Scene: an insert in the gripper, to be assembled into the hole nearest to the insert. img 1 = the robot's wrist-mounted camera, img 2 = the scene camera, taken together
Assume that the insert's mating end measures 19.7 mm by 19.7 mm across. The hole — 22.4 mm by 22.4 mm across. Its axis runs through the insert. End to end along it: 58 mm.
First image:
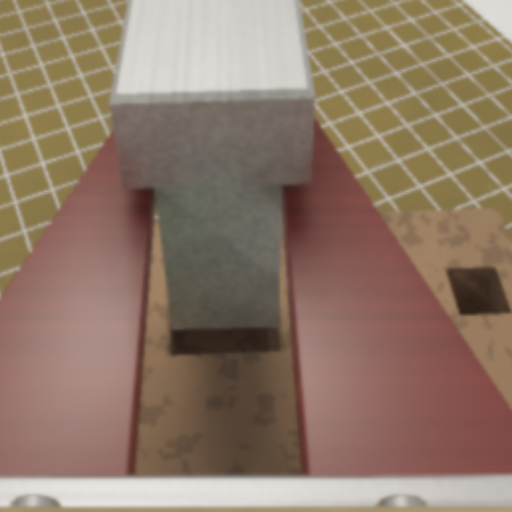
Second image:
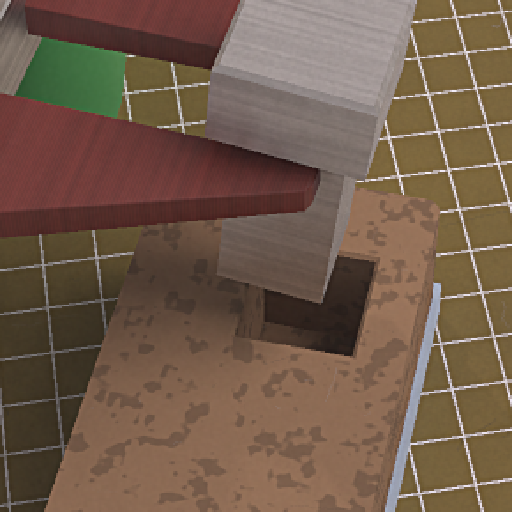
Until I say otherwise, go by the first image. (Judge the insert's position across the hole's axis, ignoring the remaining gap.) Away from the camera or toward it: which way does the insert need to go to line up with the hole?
away
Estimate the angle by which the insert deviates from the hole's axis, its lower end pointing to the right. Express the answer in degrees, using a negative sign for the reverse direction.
2
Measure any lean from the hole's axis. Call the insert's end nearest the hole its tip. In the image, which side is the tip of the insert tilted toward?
Right
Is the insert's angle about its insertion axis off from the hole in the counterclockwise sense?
No.
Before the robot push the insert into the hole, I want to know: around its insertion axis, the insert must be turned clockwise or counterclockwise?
Counterclockwise
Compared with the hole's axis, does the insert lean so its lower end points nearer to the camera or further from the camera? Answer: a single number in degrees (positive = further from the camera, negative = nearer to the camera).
-5
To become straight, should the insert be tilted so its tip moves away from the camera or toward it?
It should be tilted so its tip moves away from the camera.
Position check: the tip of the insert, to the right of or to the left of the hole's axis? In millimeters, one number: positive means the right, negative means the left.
0.5
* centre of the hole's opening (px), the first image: [222, 300]
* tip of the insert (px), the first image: [225, 283]
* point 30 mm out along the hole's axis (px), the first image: [223, 214]
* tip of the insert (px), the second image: [283, 248]
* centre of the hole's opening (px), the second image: [306, 295]
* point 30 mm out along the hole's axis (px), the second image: [306, 196]
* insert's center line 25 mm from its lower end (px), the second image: [296, 161]
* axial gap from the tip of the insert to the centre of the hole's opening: 13.8 mm
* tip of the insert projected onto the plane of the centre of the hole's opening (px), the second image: [283, 292]
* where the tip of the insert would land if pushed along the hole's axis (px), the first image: [224, 319]
